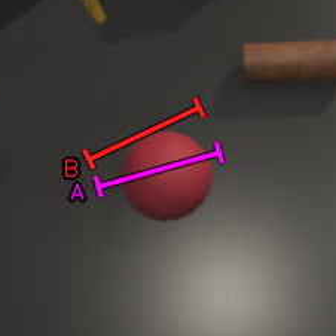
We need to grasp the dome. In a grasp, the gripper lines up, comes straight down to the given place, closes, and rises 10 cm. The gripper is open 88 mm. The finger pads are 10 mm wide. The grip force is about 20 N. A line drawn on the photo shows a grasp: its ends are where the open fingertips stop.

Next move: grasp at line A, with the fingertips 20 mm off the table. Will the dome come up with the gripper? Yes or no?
No
